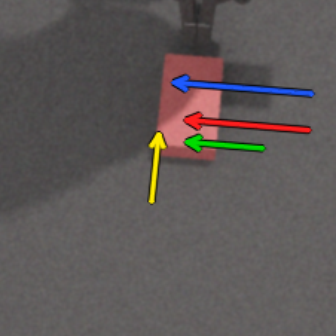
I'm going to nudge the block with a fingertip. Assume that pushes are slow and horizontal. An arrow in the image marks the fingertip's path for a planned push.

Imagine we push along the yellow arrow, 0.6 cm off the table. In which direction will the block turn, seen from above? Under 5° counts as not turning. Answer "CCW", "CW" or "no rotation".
CW

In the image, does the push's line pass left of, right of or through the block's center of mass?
Left of it

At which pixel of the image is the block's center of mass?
[190, 106]

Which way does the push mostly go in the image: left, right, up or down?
up

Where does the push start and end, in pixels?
From [151, 201] to [158, 134]
